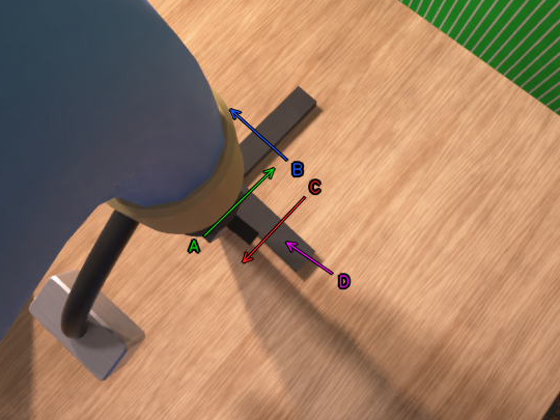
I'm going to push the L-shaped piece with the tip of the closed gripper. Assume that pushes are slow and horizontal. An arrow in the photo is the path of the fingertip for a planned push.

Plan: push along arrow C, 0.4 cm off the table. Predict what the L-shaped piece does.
It slides, and turns clockwise by about 35° (seen from above).
